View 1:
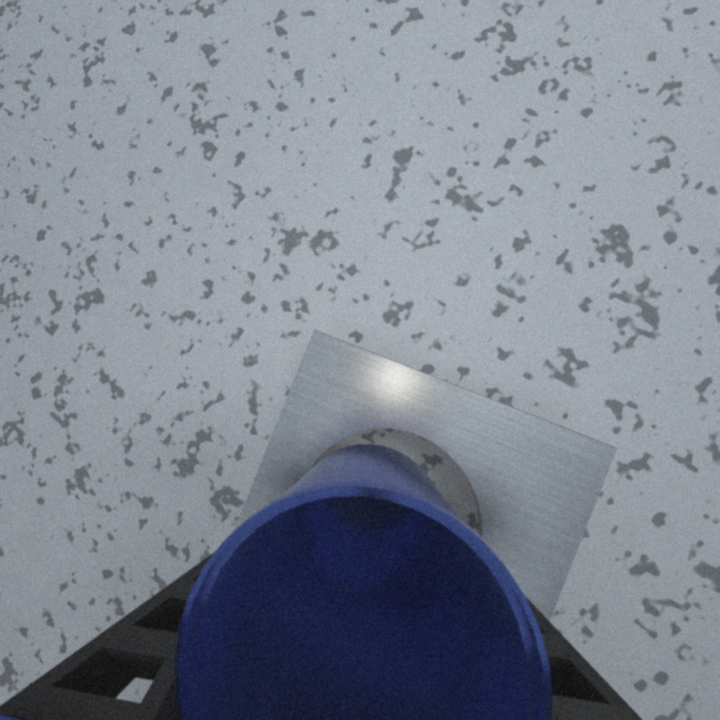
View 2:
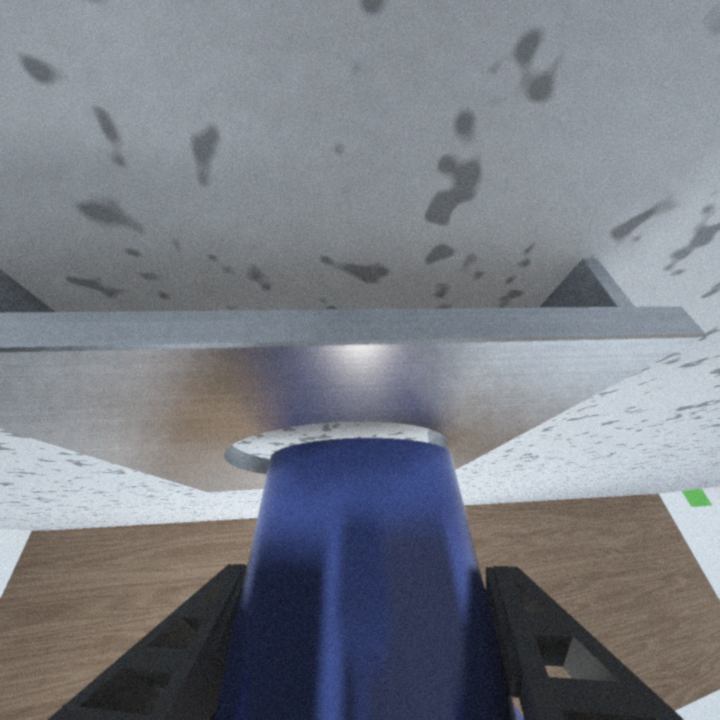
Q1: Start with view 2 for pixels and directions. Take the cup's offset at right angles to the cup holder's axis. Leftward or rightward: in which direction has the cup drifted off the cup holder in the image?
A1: Rightward
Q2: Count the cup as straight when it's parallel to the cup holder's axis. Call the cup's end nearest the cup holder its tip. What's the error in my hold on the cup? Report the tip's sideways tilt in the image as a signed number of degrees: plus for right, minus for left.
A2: 3°
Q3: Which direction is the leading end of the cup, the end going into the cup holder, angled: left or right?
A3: right
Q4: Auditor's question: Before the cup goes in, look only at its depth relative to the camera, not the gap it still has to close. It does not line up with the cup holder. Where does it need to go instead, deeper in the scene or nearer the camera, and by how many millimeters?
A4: Deeper in the scene, 1.2 mm
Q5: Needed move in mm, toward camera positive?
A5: -1.2 mm
